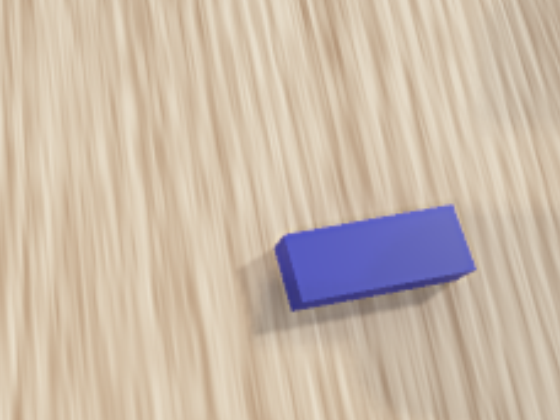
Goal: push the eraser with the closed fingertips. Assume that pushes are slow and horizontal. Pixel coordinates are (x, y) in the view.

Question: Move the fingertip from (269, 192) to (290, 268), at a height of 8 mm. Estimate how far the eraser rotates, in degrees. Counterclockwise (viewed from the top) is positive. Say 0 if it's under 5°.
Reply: 25
